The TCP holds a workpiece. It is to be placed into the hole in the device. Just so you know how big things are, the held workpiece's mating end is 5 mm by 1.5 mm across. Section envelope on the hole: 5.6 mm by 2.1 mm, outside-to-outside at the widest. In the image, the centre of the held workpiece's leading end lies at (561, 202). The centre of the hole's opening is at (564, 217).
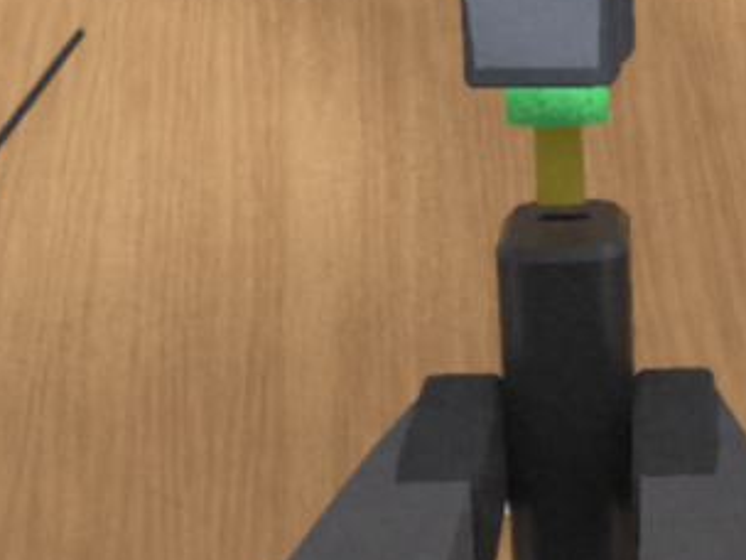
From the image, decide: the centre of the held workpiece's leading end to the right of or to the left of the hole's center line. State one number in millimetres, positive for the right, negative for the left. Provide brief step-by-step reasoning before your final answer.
Tip at (561, 202), hole at (564, 217)
Gap along the axis ≈ 1.6 mm
Pushed straight in, it lands at (561, 217)
Its miss has a component of 2.4 px to the left
Scale that way ≈ 9.8 px/mm
Offset = 2.4 / 9.8 = 0.2 mm
So: -0.2
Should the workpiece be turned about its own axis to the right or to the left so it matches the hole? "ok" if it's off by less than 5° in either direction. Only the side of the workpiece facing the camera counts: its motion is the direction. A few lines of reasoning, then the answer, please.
Across its tip, its midline runs from (536, 203) to (585, 202)
Matched to the hole, that would run from (536, 203) to (585, 202)
So it's rolled about 0°
So: ok
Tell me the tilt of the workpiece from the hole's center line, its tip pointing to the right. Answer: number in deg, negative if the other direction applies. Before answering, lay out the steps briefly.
Tip at (561, 202)
10 mm back along its center line: (557, 107)
If it were straight, that would be at (557, 107)
The difference has a component of 0.0 px to the left
At about 9.99 px/mm, that's 0.0 / 9.99 = 0.0 mm
Its tail end leans asin(0.0 / 10) = 0° that way
So: 0
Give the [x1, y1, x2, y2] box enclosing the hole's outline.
[536, 213, 591, 220]
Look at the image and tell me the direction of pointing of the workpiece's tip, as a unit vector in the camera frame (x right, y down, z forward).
[0.02, 0.97, 0.26]
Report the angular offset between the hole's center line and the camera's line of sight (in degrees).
73°
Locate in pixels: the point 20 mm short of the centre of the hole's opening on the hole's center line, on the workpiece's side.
(556, 24)
